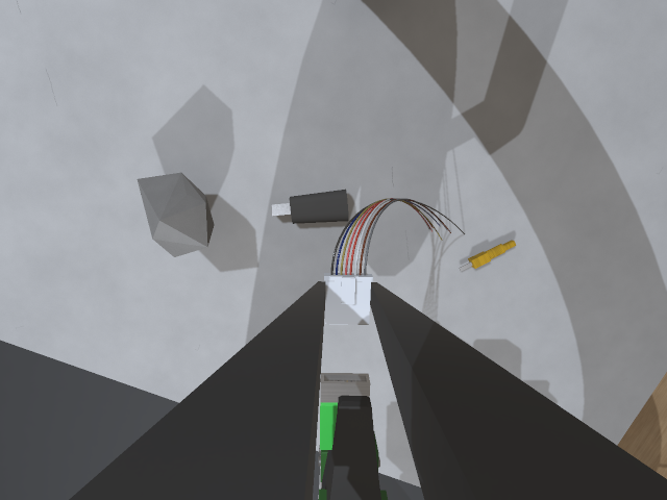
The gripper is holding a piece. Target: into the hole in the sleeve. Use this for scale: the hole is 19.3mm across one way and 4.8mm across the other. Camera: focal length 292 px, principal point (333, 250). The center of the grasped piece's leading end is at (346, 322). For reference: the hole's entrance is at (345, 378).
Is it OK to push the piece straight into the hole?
Yes. It's lined up and straight, so push it straight in.
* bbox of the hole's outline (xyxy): [323, 374, 366, 381]
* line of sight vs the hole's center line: 55°
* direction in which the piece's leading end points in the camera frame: [-0.02, 0.98, 0.20]
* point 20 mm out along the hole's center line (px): (346, 337)
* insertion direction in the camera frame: [-0.02, 0.98, 0.20]
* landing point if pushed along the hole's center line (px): (345, 378)
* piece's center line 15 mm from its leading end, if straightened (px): (347, 289)
